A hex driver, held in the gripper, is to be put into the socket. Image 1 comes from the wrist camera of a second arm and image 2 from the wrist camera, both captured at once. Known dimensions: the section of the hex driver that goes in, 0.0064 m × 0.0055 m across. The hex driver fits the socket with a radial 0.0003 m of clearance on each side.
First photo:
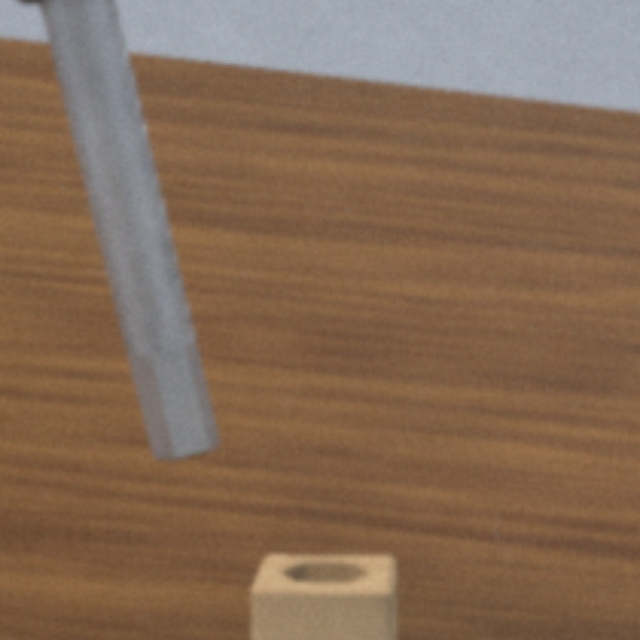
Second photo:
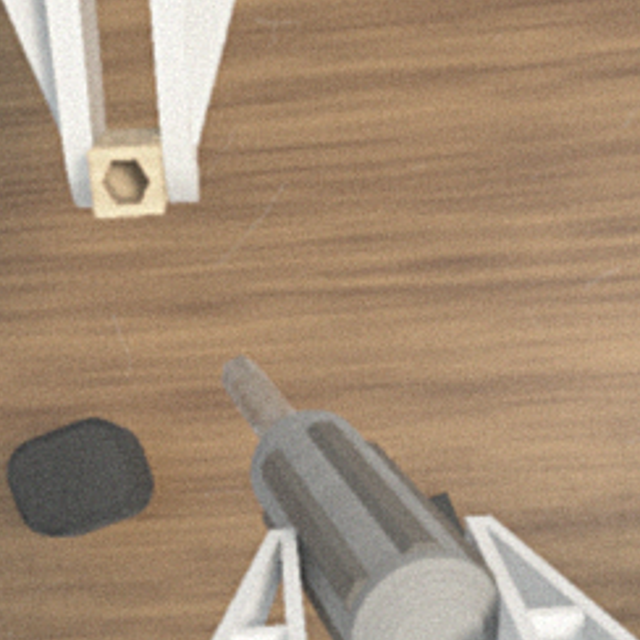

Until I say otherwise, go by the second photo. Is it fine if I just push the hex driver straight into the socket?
No. Swing the hex driver's tail end 12° left, pivoting on its tip. Roll it 21° clockwise, as seen from its tail end. Move the hex driver 16.2 mm left and 27.8 mm up in the image. Then slide it straight in.
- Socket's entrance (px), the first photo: (326,570)
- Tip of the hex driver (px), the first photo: (188,454)
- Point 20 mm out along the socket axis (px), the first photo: (323,308)
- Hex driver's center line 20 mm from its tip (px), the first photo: (135,238)
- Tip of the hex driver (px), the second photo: (239,373)
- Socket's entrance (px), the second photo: (125,182)
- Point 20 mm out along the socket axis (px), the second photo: (114,205)
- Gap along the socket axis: 3.0 mm
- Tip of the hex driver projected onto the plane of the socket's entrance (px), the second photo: (239,368)
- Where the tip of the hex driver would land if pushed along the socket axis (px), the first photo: (189,486)
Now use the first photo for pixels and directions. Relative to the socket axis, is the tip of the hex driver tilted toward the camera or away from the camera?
Toward
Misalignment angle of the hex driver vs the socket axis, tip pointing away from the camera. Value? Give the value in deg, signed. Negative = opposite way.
-2
